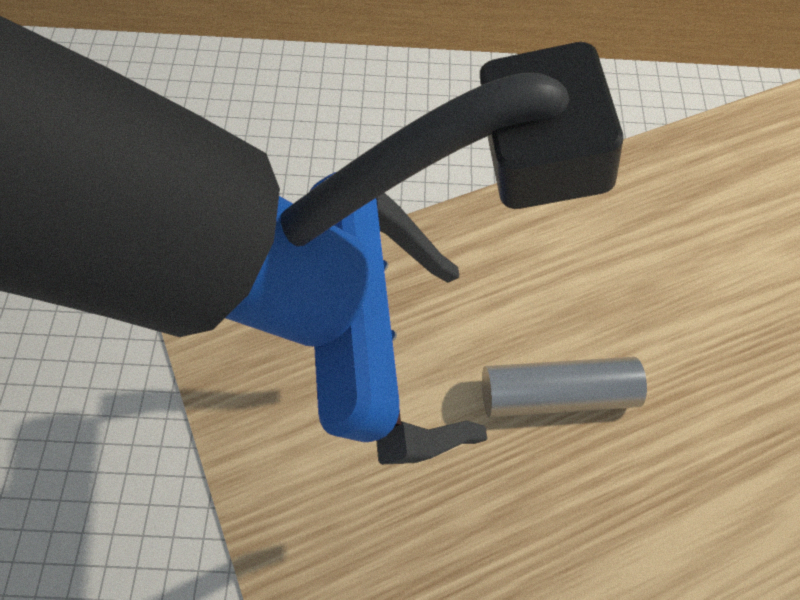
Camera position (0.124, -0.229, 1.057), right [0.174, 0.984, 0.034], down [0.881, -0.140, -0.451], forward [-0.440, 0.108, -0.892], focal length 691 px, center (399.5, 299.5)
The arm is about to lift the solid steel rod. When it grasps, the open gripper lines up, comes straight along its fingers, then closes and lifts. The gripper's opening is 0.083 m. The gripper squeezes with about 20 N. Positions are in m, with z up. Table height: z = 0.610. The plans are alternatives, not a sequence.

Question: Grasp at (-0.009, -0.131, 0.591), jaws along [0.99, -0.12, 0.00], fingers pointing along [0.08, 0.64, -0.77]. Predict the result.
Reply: A finger hits the table on the way in.

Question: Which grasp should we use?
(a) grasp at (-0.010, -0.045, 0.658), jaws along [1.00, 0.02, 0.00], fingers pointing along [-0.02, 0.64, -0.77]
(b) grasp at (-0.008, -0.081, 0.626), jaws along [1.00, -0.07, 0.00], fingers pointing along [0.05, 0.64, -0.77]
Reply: (b)

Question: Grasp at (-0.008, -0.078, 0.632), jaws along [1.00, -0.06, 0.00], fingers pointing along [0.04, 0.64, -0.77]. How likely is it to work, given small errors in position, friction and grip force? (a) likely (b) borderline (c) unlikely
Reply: b

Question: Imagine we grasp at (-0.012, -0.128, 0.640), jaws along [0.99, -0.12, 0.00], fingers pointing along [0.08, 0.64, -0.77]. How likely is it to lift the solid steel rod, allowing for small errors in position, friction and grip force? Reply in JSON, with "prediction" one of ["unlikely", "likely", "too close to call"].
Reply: {"prediction": "unlikely"}

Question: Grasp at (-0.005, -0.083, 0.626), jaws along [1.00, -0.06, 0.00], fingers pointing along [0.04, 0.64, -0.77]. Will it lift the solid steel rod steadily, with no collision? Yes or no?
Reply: Yes

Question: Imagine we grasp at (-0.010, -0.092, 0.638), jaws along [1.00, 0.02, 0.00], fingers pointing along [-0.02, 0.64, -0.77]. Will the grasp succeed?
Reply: No.

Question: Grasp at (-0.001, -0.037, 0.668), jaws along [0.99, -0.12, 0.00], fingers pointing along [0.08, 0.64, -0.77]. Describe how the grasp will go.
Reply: The fingers miss it, and close on air.

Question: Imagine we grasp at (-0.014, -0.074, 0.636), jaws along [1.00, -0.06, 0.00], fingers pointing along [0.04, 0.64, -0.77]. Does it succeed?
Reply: No

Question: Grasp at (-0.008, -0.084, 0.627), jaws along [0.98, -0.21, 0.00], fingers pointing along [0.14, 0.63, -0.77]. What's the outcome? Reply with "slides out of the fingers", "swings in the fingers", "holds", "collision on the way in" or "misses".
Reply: holds

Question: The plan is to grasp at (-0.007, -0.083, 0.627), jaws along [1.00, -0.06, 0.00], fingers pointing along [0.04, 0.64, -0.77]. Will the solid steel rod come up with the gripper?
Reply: Yes.

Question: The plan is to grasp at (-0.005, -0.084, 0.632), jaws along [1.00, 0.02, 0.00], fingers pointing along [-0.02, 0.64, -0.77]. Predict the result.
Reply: It's held firmly, and lifts cleanly.

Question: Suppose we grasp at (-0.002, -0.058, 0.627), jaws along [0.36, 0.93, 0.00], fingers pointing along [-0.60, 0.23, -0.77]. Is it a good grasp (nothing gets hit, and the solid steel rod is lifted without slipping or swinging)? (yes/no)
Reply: no

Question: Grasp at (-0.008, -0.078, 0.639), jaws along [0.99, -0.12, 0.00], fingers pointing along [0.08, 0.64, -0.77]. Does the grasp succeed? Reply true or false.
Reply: false
